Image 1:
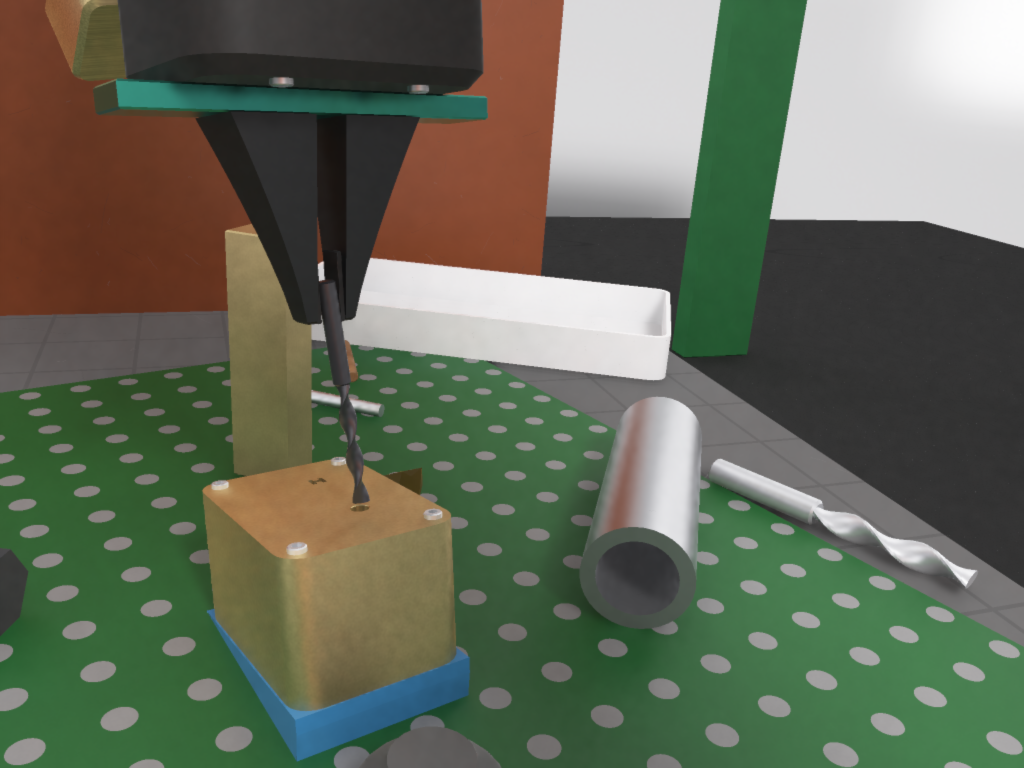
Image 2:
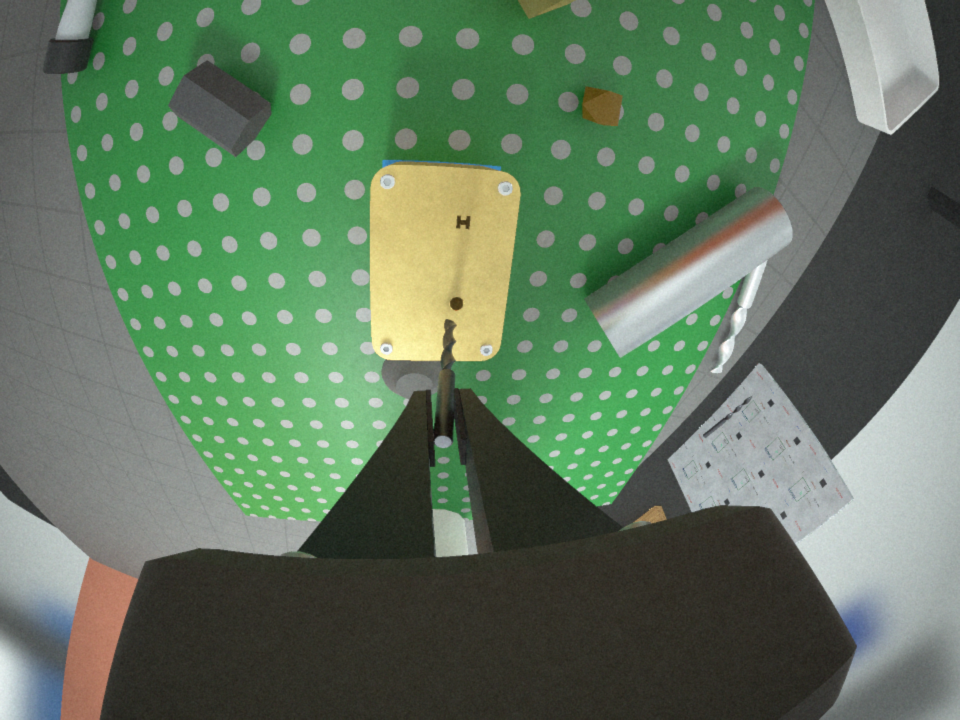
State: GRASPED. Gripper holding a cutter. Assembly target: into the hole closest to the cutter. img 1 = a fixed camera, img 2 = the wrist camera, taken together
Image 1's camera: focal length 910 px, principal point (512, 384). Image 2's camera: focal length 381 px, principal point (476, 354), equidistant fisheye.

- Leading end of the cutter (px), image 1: (361, 501)
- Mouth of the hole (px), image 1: (359, 508)
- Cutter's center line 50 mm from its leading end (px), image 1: (331, 319)
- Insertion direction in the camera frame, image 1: [0.02, 0.98, 0.21]
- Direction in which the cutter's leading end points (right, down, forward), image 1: [0.10, 0.95, 0.28]
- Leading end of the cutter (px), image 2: (450, 322)
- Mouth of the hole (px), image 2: (456, 303)
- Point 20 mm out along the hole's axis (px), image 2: (462, 328)
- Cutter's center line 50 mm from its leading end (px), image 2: (444, 413)
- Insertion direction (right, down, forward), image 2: [-0.13, -0.51, 0.85]
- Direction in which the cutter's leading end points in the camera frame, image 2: [-0.03, -0.51, 0.86]
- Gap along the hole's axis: 3.9 mm
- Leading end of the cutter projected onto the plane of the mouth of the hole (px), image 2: (450, 318)
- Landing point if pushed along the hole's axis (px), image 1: (362, 515)
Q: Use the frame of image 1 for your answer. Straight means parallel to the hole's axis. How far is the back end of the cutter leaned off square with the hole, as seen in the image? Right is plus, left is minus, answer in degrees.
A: -5.2°
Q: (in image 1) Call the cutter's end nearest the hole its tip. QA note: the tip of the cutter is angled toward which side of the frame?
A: Right
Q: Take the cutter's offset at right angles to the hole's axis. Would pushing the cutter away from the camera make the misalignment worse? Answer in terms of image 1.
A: No
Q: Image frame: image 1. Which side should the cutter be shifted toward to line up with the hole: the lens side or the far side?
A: the far side
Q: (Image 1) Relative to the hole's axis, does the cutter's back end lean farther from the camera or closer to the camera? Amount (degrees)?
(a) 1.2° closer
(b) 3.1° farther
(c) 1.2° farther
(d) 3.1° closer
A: d
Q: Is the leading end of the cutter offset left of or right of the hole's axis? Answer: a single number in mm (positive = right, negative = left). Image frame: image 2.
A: -3.3
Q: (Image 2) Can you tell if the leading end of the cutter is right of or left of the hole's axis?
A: Left
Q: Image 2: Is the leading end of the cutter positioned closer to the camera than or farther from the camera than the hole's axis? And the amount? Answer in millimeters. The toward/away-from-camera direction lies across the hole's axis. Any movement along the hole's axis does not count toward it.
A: Farther, 5.1 mm
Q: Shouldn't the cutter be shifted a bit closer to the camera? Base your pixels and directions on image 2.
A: Yes
